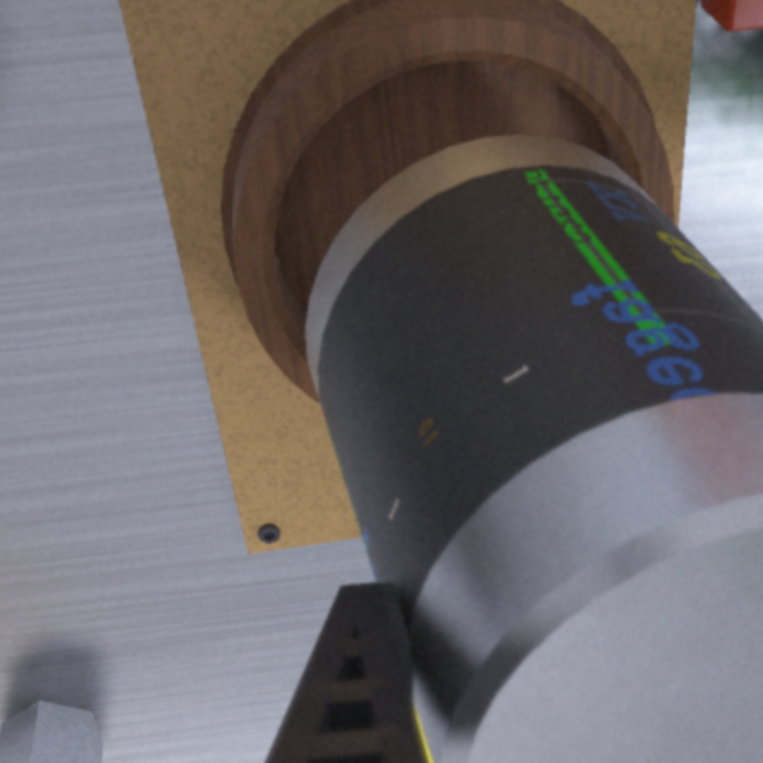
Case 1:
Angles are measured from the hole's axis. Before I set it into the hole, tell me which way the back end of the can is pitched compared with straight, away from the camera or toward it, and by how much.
Away from the camera by 2°
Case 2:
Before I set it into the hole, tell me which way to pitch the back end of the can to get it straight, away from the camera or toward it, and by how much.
Toward the camera by 2°
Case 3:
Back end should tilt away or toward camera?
toward
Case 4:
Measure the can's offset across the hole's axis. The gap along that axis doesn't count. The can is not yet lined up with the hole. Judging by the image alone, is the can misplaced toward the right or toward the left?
Toward the right
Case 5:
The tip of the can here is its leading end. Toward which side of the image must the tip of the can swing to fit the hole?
Right
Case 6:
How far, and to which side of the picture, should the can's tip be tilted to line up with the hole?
5° to the right
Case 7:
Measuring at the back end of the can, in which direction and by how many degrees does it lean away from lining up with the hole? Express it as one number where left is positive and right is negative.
-5°
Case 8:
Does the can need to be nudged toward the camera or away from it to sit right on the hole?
Toward it
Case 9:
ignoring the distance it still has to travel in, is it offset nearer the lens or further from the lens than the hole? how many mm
further from the lens, 2.7 mm
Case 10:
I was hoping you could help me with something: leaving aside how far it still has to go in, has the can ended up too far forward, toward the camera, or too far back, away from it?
back
